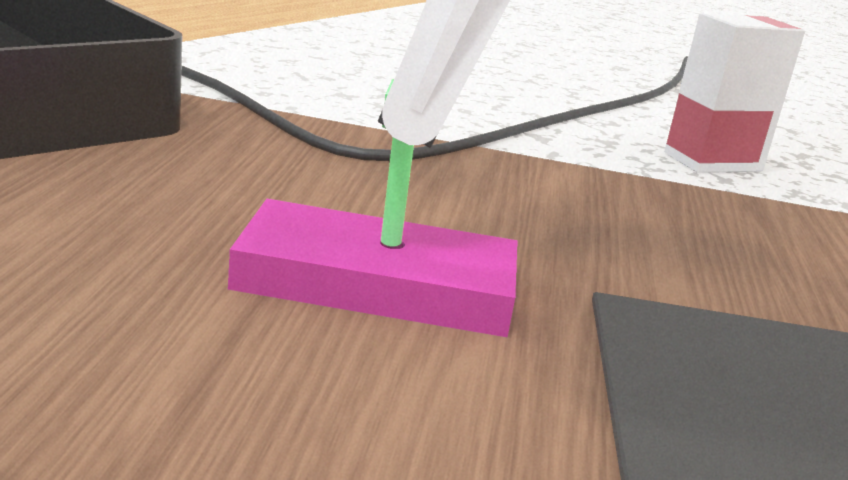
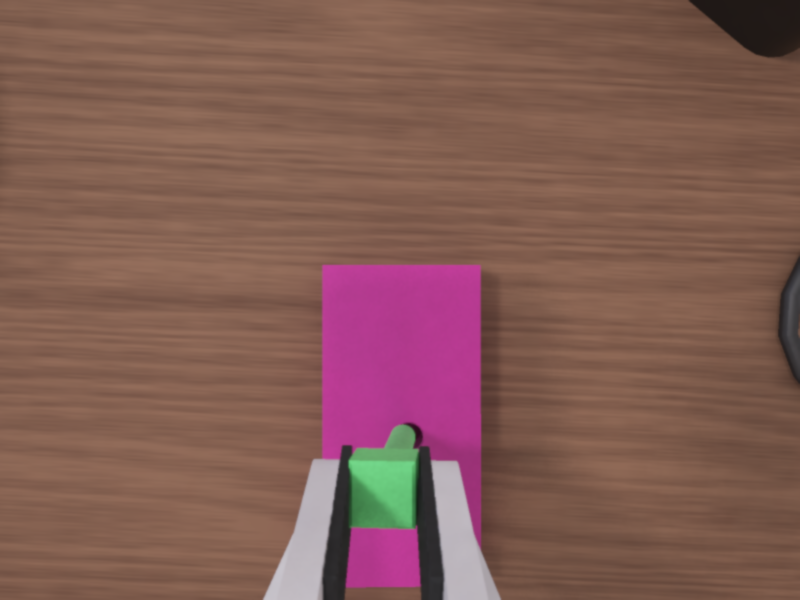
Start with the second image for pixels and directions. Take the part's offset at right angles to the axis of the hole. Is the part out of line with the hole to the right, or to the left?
left
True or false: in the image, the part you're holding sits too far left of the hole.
True
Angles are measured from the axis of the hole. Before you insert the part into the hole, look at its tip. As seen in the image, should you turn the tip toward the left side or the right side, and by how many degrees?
The left side, 6 degrees
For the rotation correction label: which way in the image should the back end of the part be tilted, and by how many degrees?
Right, 6°
